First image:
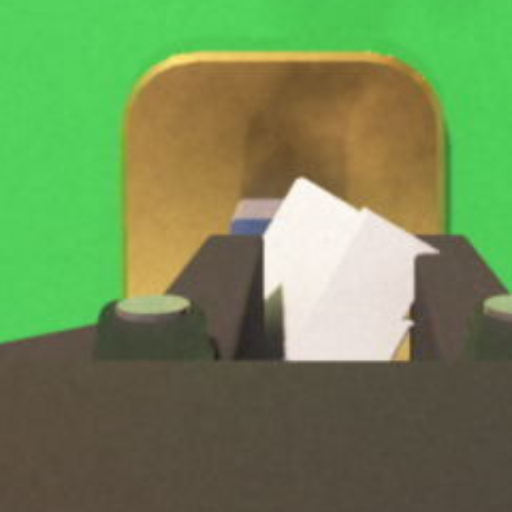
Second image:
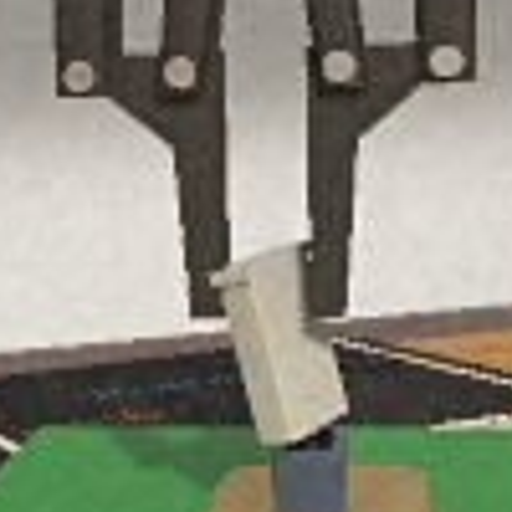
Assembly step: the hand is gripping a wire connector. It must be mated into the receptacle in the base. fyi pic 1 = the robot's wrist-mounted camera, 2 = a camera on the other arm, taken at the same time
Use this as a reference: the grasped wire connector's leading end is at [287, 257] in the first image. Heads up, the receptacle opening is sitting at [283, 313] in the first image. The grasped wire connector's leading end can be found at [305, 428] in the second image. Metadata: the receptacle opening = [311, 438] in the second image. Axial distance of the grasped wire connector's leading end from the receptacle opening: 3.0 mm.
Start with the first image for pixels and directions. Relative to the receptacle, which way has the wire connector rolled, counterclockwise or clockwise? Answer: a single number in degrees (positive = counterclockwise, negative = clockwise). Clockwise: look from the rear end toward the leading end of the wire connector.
-31.4
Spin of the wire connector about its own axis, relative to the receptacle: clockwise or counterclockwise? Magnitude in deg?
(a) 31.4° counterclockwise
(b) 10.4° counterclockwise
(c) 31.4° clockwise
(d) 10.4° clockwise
c
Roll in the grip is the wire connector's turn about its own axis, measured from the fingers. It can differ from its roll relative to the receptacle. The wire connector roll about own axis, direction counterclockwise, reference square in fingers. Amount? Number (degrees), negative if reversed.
-31.3
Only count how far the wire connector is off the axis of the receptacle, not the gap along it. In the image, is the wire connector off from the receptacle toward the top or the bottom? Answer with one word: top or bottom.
top
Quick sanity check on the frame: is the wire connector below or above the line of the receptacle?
Above
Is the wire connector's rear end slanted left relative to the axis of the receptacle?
no
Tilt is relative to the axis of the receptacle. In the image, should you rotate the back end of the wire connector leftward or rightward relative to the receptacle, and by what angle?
Leftward, 13.5°
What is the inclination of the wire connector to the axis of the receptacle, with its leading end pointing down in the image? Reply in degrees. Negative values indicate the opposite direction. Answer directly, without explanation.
0.6
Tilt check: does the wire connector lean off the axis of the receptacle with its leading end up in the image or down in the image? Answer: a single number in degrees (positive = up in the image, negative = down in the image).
-0.6
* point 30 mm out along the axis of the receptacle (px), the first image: [270, 402]
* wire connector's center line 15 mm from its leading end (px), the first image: [319, 289]
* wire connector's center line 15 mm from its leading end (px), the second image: [280, 335]
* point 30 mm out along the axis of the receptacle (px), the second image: [307, 249]
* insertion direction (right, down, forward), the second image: [0.04, 0.98, 0.19]
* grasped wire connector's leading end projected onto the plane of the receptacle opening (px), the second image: [306, 447]
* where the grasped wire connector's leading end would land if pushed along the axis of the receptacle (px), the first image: [288, 251]
